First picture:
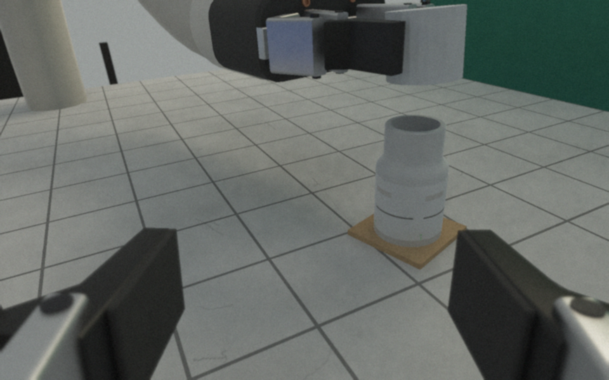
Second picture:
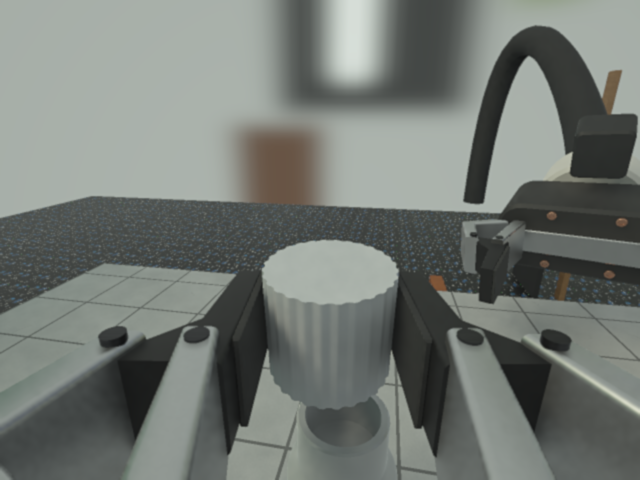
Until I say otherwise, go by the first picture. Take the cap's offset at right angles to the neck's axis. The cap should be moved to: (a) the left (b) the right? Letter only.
a
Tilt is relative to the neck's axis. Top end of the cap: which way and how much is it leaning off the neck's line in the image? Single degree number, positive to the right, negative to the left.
-3°
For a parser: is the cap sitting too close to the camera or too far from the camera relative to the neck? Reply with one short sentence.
It is too far from the camera.
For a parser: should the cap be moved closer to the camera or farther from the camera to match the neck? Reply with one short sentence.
It should be moved closer to the camera.
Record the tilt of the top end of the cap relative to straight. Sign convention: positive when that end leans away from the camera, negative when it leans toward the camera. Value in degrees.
3°
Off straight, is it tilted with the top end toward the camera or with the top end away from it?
Top away
